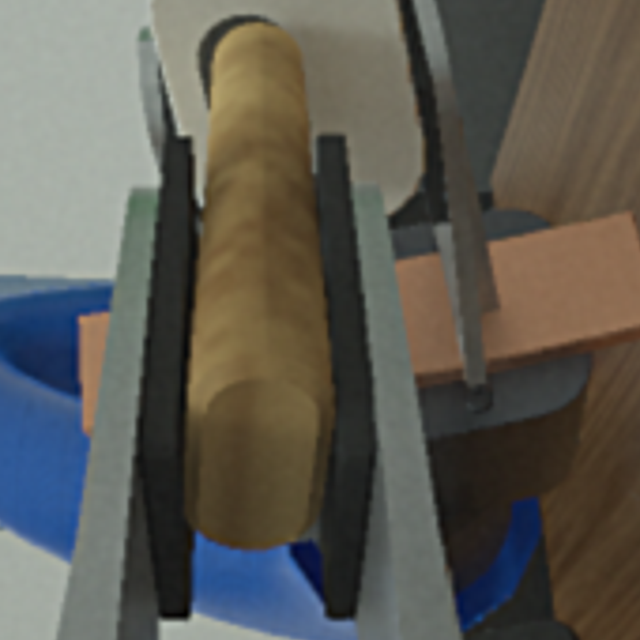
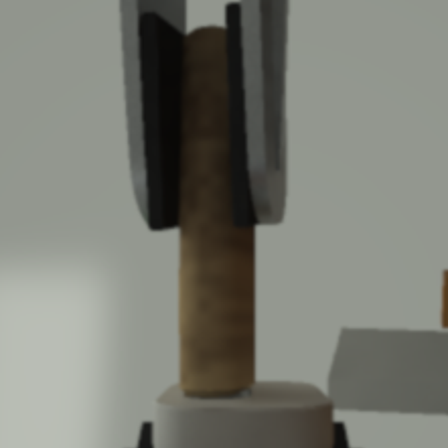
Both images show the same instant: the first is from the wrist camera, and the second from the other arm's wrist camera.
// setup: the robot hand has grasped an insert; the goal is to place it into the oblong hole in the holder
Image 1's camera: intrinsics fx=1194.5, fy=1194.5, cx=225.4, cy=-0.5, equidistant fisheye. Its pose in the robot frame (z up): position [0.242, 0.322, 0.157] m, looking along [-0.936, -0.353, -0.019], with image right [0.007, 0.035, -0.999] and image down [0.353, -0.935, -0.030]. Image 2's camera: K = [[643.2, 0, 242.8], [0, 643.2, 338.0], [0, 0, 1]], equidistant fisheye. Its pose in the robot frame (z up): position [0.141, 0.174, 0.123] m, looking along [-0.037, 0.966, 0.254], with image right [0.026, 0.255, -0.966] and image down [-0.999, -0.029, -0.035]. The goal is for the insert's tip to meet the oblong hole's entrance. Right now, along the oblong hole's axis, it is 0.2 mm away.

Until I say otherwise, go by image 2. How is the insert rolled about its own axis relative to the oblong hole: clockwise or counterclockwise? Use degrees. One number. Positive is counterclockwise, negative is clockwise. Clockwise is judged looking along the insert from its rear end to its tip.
-16
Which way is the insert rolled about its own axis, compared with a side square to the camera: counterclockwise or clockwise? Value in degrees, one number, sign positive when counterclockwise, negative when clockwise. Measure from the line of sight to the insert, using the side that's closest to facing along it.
-18
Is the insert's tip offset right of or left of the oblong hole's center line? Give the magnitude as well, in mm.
0.1 mm right
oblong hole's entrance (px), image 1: (254, 96)
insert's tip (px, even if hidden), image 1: (255, 97)
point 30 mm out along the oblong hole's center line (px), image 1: (254, 251)
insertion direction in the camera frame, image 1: [0.02, -0.35, 0.94]
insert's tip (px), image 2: (219, 391)
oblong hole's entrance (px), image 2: (218, 391)
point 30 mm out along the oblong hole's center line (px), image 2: (218, 199)
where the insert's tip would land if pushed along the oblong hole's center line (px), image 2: (219, 392)
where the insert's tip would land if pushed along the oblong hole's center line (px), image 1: (255, 97)
